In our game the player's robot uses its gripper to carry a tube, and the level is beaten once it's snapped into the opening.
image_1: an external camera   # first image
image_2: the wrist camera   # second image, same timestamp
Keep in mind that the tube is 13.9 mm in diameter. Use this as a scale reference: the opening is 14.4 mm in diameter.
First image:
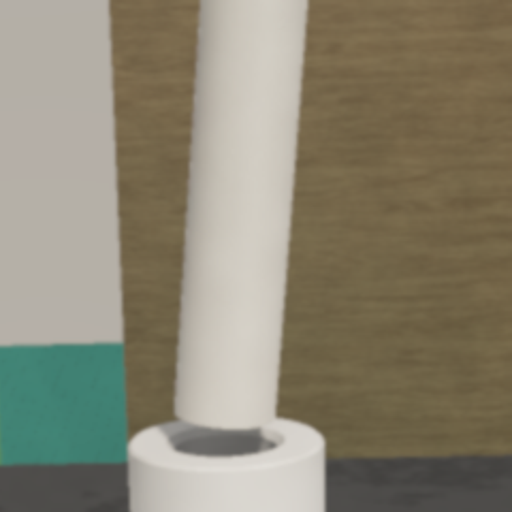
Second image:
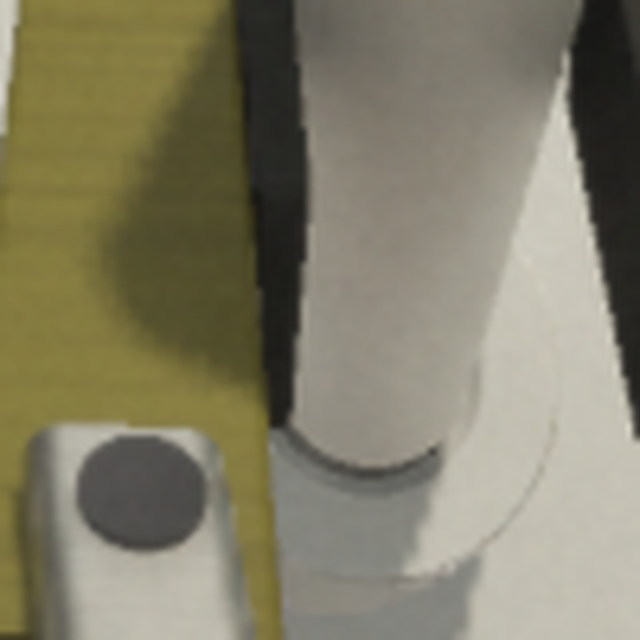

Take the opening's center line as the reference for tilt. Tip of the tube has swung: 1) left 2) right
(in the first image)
1
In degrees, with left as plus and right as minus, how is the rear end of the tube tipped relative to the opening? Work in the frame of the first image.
-5°
